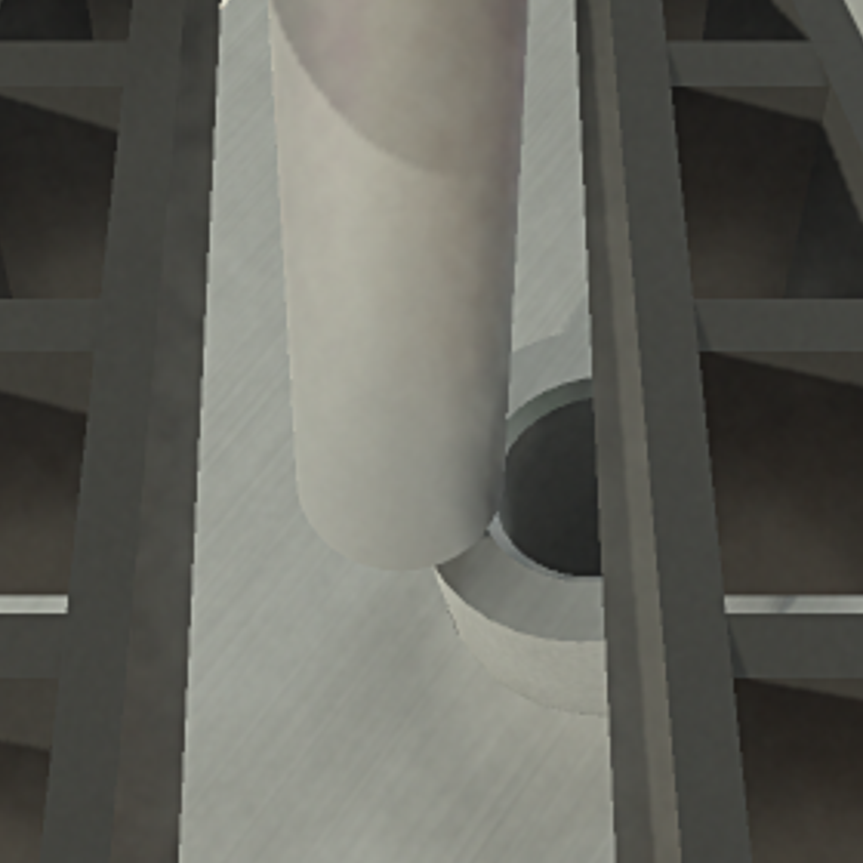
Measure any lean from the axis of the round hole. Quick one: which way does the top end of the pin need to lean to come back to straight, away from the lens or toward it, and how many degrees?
Away from the lens, 9°
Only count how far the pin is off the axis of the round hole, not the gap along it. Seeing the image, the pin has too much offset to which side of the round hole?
The left
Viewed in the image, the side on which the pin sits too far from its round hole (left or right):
Left
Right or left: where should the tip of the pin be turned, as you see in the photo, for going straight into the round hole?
right
